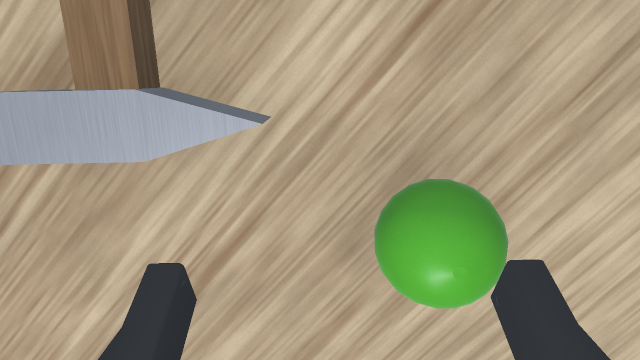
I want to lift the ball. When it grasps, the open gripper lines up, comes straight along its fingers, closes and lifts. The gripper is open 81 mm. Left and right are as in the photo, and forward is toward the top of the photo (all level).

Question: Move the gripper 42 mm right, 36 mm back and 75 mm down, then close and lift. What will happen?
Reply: It's held firmly, and lifts cleanly.

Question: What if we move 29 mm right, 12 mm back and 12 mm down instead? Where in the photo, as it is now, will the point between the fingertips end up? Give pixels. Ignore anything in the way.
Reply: [436, 296]

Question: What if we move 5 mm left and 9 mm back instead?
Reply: [326, 309]

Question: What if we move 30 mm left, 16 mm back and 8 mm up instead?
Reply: [225, 352]

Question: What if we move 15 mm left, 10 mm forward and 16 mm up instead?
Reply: [282, 277]

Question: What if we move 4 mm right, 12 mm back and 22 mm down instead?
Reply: [350, 278]

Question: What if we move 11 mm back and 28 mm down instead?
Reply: [337, 268]

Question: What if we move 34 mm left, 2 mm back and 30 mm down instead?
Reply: [240, 242]
